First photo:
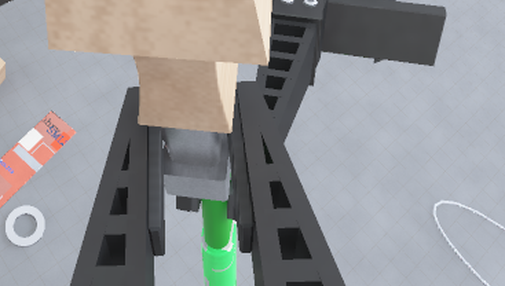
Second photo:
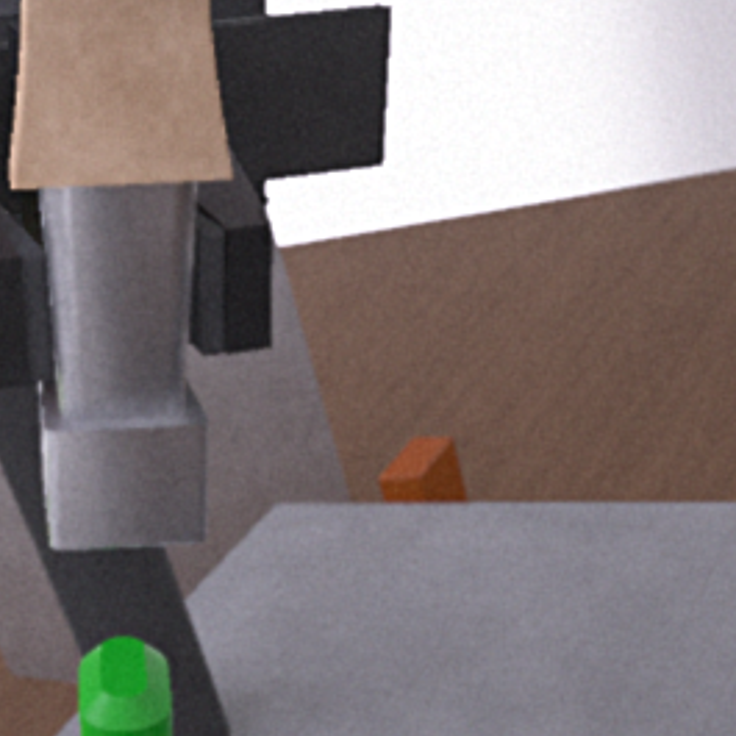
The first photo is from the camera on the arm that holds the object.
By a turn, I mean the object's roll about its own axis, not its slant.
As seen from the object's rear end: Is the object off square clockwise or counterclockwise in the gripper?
Clockwise
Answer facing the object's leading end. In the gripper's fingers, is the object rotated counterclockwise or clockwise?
Counterclockwise
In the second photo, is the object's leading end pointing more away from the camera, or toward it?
Away
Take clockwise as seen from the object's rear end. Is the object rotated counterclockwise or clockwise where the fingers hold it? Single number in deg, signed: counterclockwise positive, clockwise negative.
-11
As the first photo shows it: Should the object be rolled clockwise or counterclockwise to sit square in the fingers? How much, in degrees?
Counterclockwise, 11 degrees
